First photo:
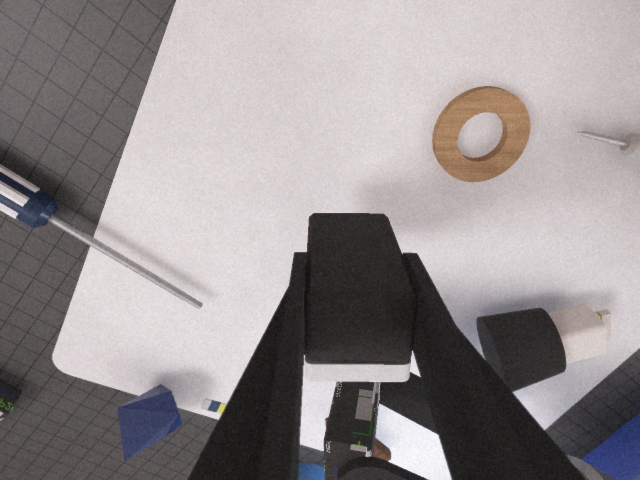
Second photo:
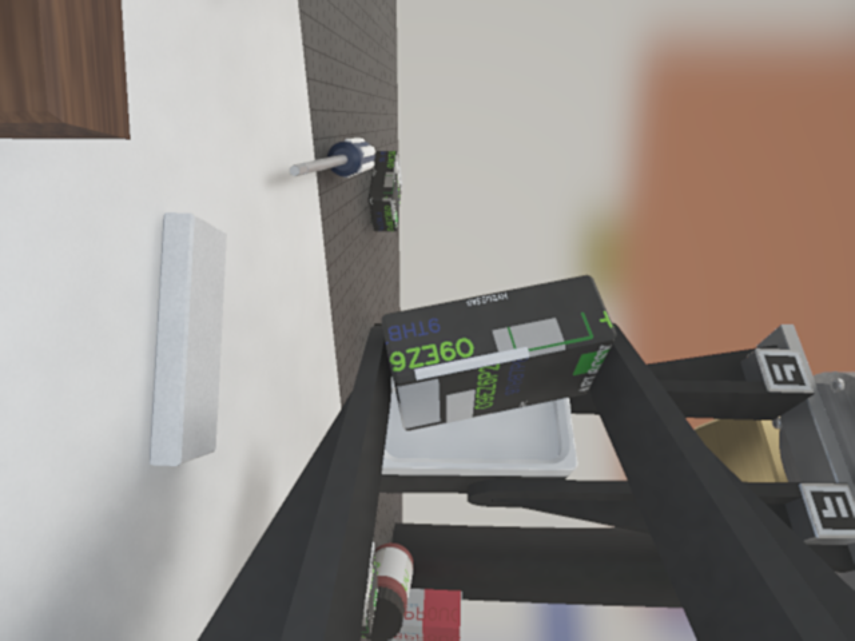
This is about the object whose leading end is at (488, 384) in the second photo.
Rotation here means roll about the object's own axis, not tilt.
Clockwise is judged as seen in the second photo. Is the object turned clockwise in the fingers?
No

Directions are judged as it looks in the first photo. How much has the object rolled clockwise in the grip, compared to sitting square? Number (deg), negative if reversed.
12

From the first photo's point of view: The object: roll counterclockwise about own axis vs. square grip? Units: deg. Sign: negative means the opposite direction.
-12

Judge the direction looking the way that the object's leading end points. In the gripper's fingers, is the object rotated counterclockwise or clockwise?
Counterclockwise
